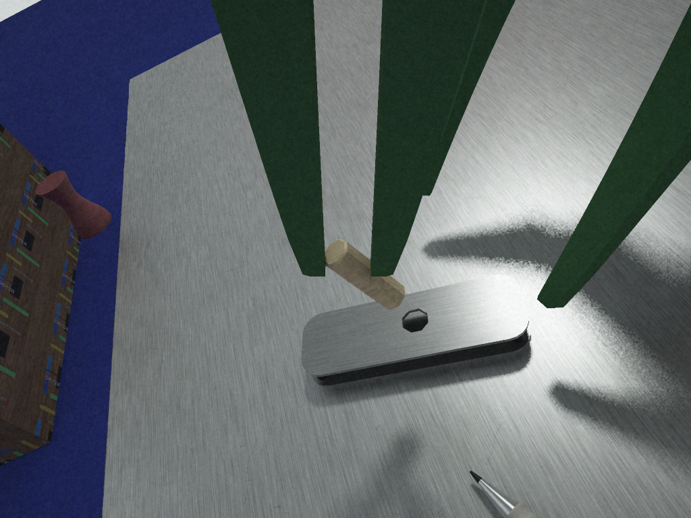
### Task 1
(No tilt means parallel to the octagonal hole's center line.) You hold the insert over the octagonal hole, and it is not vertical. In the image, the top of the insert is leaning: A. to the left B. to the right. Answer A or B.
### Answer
A

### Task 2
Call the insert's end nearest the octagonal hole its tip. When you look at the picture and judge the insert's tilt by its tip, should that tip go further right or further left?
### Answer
The tip should go further left.

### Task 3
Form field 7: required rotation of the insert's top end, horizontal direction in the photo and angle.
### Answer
Right, 19°

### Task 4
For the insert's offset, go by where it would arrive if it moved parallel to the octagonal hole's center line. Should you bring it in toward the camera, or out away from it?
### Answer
Out away from it

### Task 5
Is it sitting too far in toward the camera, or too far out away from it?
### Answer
Too far in toward the camera
